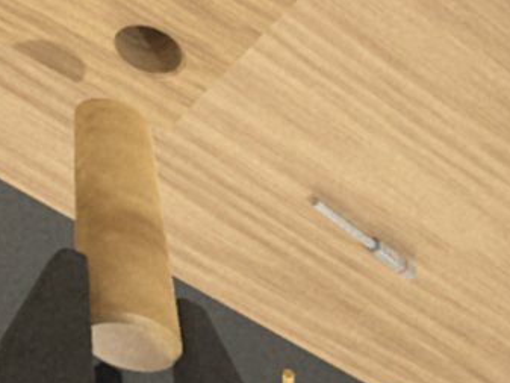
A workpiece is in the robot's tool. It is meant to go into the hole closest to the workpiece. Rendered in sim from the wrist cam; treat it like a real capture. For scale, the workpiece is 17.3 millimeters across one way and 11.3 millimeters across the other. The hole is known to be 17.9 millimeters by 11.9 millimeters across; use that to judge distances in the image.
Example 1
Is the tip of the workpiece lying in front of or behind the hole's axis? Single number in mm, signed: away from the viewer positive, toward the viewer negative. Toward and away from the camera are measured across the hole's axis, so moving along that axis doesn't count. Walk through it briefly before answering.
Tip at [112, 119], hole at [148, 51]
Gap along the axis ≈ 21.3 mm
Pushed straight in, it lands at [107, 51]
Its miss has a component of 4.7 px toward the viewer
Scale that way ≈ 3.47 px/mm
Offset = 4.7 / 3.47 = 1.4 mm
Answer: -1.4
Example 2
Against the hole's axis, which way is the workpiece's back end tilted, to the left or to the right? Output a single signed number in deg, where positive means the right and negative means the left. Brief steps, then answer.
Tip at [112, 119]
30 mm back along its center line: [122, 253]
If it were straight, that would be at [122, 253]
The difference has a component of 0.0 px to the left
At about 6.03 px/mm, that's 0.0 / 6.03 = 0.0 mm
Its back end leans asin(0.0 / 30) = 0° that way
Answer: 0
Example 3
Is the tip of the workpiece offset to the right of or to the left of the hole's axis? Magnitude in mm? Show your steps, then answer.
Tip at [112, 119], hole at [148, 51]
Gap along the axis ≈ 21.3 mm
Pushed straight in, it lands at [107, 51]
Its miss has a component of 41.5 px to the left
Scale that way ≈ 4.35 px/mm
Offset = 41.5 / 4.35 = 9.5 mm
Answer: left, 9.5 mm
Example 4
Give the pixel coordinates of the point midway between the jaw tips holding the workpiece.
[127, 283]
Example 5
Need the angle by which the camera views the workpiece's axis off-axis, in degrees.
44°
